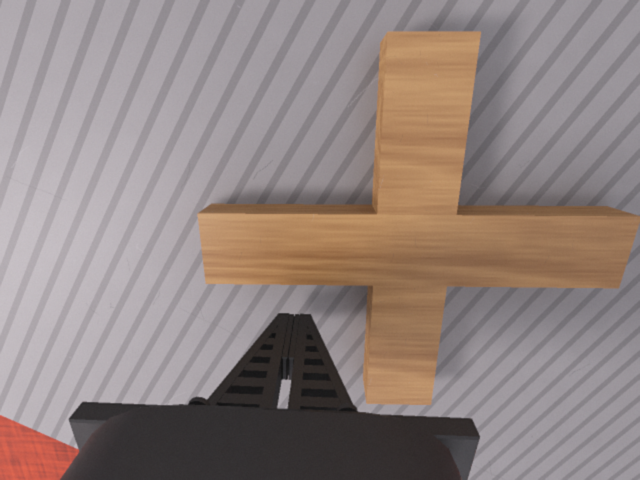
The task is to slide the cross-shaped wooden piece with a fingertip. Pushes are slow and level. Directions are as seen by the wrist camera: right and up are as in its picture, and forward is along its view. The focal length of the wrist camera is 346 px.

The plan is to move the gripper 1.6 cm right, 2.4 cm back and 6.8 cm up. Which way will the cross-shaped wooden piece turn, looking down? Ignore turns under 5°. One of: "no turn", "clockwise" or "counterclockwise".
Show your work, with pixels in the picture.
The push goes from [294, 323] to [337, 133].
In the picture, it goes mostly up.
The center of mass is at [408, 244].
The push's line passes left of the center of mass.
Pushing up, left of the center of mass, turns it clockwise.
Answer: clockwise

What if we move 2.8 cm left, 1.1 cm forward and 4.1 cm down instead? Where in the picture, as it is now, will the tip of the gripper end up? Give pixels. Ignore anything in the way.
[230, 412]

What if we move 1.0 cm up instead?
[294, 297]
